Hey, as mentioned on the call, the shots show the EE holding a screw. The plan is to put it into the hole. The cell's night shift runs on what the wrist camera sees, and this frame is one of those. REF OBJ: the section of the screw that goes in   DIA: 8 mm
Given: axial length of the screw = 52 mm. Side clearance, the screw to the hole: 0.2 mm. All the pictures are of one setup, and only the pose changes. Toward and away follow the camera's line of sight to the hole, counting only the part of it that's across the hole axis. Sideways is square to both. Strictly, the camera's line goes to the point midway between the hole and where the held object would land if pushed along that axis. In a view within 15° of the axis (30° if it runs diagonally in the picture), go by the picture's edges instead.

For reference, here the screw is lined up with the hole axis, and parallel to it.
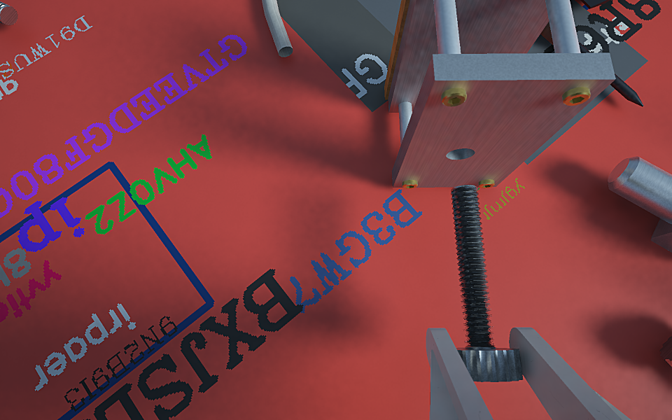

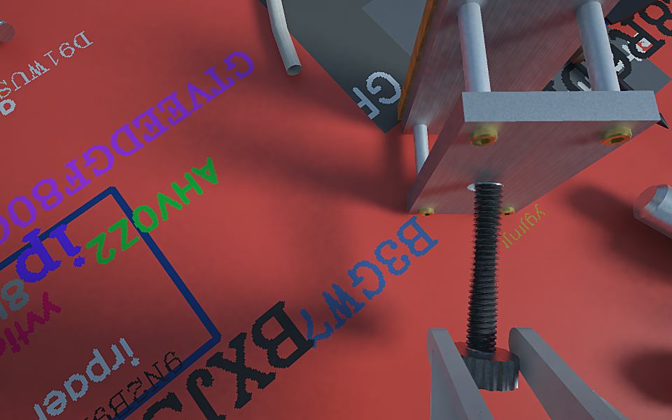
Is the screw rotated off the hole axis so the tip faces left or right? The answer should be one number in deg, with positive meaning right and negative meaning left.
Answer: 9
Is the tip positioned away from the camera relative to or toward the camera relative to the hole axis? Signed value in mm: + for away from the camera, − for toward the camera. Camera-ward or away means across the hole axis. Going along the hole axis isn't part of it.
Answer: -4.5
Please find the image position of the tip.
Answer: (488, 184)
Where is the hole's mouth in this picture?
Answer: (482, 186)

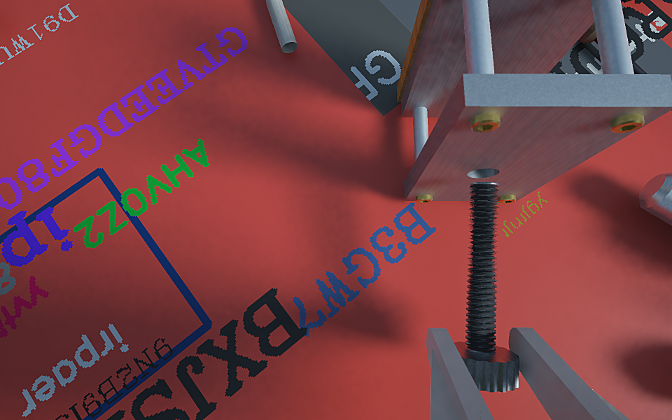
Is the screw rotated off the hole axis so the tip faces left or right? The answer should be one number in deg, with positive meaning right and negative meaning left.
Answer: 6
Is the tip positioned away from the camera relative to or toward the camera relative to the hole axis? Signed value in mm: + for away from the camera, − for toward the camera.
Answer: -0.1
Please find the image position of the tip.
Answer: (484, 183)
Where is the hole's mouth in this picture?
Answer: (483, 173)

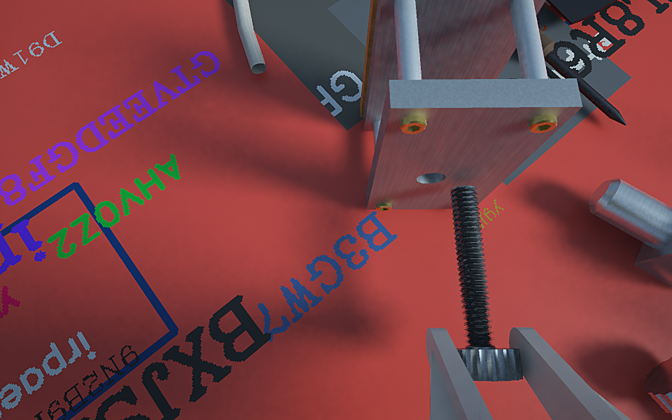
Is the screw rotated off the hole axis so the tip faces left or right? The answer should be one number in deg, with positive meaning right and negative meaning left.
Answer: 0
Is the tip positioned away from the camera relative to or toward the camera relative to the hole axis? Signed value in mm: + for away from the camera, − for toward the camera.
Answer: 6.3
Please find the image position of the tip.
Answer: (463, 189)
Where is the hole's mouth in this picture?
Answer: (431, 178)

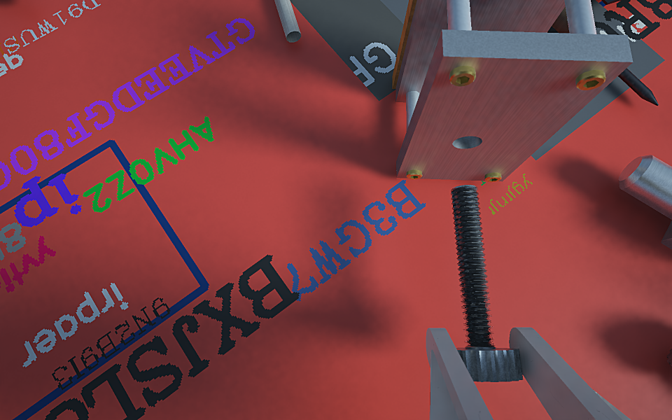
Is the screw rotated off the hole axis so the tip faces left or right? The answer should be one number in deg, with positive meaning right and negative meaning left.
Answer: -2
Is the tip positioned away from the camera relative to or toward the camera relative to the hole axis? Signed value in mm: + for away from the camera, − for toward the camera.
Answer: 4.1
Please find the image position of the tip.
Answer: (464, 188)
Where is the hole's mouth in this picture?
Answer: (467, 142)

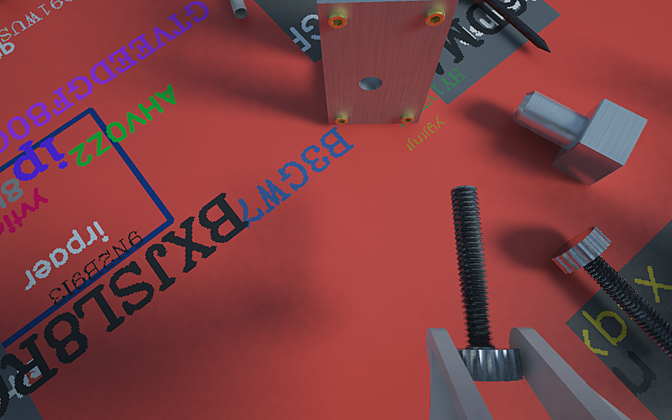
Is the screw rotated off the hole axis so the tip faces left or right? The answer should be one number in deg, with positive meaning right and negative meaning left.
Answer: 0
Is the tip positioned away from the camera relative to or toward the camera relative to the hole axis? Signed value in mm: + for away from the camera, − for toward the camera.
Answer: -8.8
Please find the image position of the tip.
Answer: (463, 189)
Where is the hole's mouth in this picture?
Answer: (370, 83)

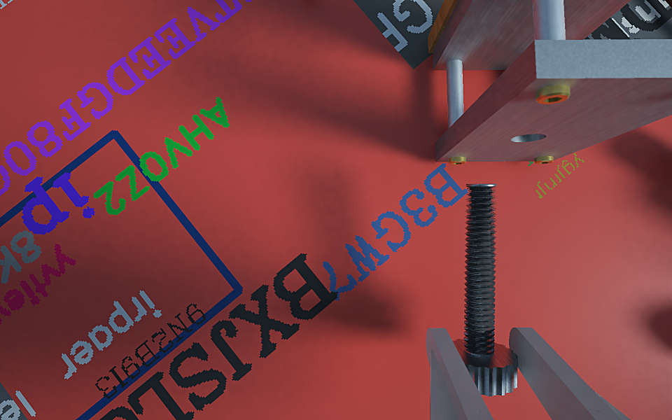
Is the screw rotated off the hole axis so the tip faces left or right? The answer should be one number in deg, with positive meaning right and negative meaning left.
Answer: 3
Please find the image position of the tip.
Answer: (481, 183)
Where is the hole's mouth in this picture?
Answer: (528, 138)

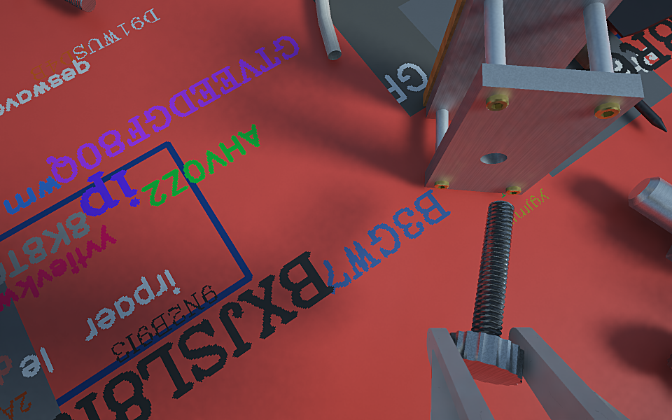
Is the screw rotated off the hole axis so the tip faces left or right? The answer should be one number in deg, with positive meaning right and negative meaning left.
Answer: 7
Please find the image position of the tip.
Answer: (501, 207)
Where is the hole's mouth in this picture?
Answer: (493, 158)
